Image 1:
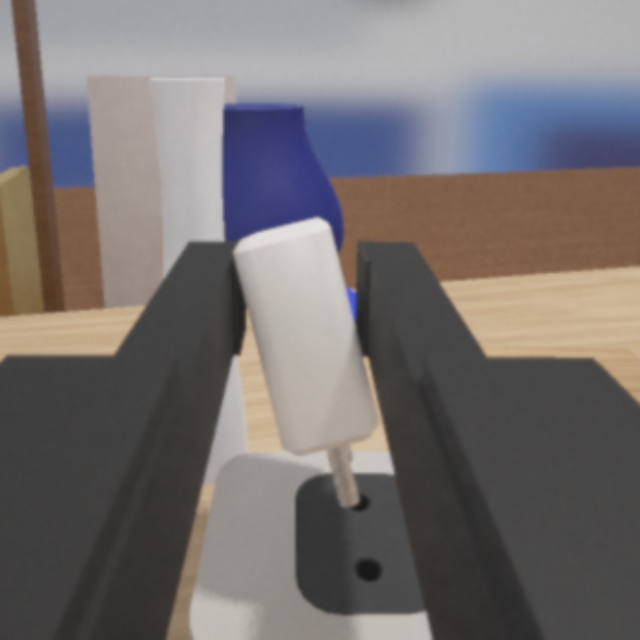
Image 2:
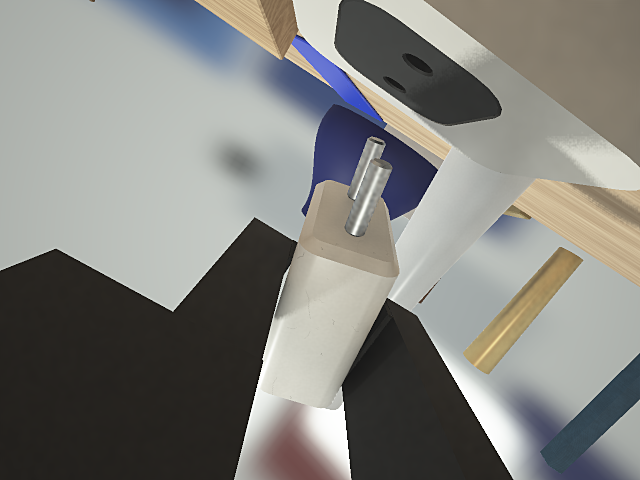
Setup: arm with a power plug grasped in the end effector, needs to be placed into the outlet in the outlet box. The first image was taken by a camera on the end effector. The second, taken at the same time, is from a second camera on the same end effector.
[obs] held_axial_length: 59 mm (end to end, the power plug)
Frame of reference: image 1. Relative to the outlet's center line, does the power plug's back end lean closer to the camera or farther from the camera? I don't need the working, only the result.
Farther
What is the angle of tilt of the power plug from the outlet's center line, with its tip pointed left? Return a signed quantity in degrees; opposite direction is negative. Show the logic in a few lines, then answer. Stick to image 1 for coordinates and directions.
Tip at [347, 480]
50 mm back along its center line: [293, 267]
If it were straight, that would be at [353, 273]
The difference has a component of 63.0 px left
At about 4.54 px/mm, that's 63.0 / 4.54 = 13.9 mm
Its back end leans asin(13.9 / 50) = 16° that way, so its tip points right
Answer: -16
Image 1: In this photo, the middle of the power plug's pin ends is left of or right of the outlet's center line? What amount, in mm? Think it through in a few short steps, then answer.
Tip at [347, 480], outlet at [362, 532]
Gap along the axis ≈ 13.7 mm
Pushed straight in, it lands at [346, 531]
Its miss has a component of 16.9 px left
Scale that way ≈ 4.32 px/mm
Offset = 16.9 / 4.32 = 3.9 mm
Answer: 3.9 mm left
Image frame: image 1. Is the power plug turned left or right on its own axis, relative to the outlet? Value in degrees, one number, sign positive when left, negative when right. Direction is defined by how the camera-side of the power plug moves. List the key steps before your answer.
Across its tip, its midline runs from [338, 482] to [356, 478]
Matched to the outlet, that would run from [338, 483] to [356, 478]
So it's rolled about 1° left
Answer: 1
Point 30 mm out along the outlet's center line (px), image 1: [366, 418]
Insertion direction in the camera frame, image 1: [-0.01, 0.98, 0.22]
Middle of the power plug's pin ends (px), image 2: [379, 149]
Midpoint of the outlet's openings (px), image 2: [404, 76]
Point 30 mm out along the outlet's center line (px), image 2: [321, 205]
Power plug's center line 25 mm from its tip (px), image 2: [340, 248]
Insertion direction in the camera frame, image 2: [0.54, -0.81, -0.23]
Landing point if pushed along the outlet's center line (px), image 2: [420, 88]
